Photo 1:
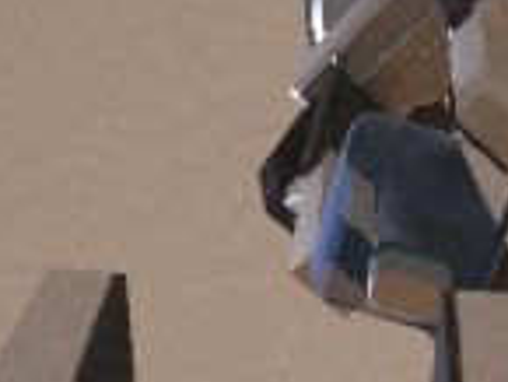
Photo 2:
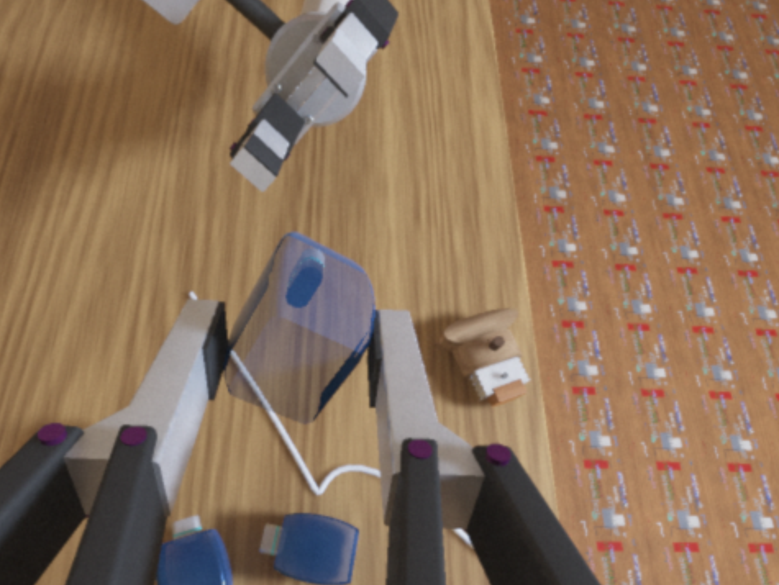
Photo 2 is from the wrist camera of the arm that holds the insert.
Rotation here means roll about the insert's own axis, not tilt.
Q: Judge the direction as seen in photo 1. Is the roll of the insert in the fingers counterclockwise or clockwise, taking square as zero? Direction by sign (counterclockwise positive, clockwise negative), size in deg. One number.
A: 26

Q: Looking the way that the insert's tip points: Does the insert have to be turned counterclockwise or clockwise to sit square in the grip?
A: counterclockwise

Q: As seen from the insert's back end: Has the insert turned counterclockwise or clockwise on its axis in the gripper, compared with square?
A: clockwise

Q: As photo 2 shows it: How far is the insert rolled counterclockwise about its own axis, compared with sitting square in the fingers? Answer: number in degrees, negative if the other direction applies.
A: -26

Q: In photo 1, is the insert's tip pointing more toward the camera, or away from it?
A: toward
